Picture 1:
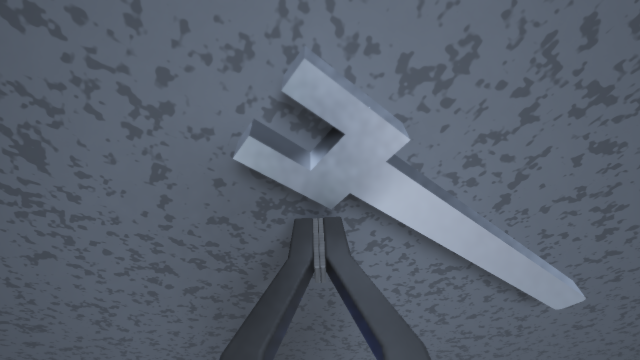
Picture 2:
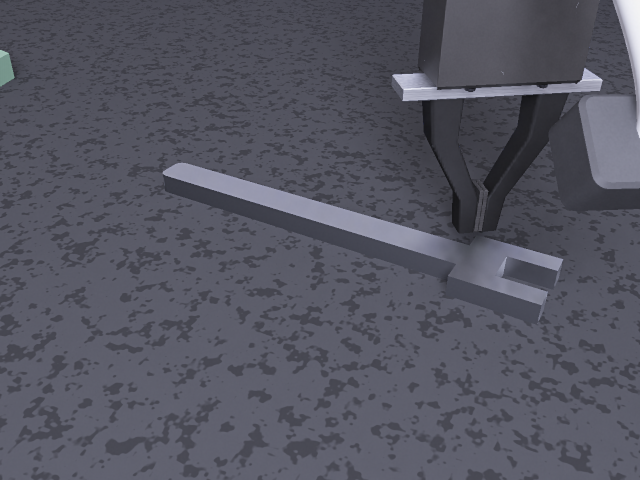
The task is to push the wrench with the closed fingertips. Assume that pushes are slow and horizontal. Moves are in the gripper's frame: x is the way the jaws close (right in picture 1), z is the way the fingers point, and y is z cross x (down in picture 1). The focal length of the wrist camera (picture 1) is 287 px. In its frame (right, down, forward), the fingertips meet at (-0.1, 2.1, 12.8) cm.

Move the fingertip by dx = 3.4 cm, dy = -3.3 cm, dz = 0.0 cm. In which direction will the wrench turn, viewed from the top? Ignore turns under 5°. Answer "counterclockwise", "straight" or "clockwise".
clockwise

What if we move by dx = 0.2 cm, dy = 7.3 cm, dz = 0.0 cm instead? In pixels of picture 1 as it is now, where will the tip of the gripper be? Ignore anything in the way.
(325, 302)

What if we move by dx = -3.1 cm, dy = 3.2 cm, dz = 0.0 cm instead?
(259, 268)

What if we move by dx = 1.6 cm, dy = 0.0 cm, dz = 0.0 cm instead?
(353, 224)
